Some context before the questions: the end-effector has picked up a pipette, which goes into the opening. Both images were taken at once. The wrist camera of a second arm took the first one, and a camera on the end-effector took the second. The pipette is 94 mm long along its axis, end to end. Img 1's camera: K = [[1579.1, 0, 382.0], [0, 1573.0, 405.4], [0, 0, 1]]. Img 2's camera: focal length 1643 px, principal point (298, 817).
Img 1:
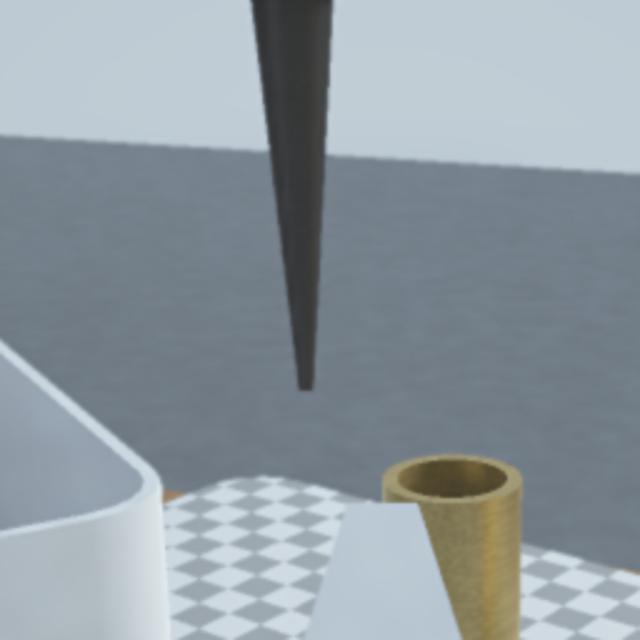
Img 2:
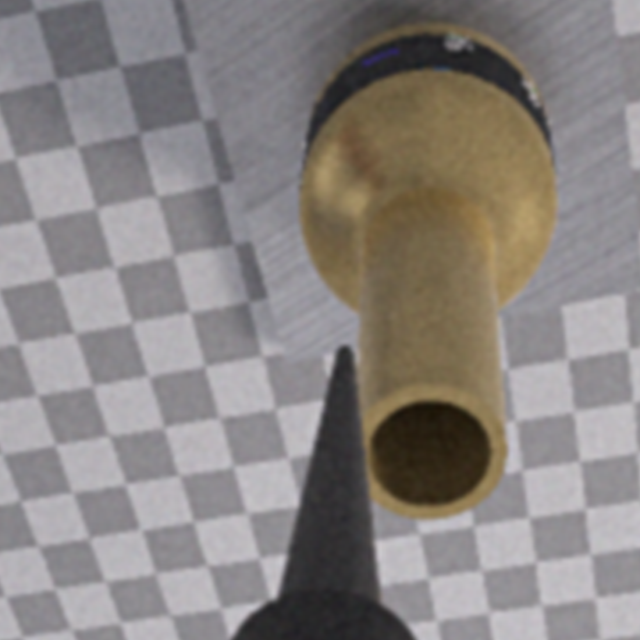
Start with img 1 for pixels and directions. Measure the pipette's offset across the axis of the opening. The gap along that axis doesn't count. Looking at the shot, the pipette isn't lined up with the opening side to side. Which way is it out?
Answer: Left
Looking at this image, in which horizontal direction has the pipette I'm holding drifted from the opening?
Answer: To the left.
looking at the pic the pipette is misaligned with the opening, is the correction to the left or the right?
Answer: to the right
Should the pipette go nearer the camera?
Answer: Yes
